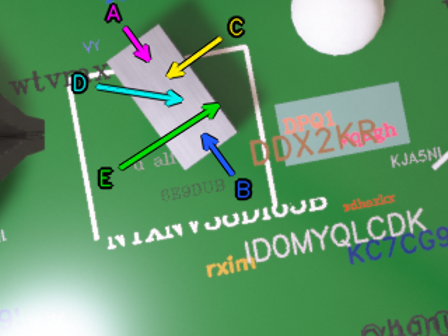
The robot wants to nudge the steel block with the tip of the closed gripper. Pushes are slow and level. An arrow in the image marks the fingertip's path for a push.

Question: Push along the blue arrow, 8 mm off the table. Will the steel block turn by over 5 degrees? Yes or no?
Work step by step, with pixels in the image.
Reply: The push goes from [231, 173] to [204, 136].
In the image, it goes mostly up.
The center of mass is at [175, 98].
The push's line passes through the center of mass.
Pushing up, through the center of mass, slides it with almost no turn.
Answer: No
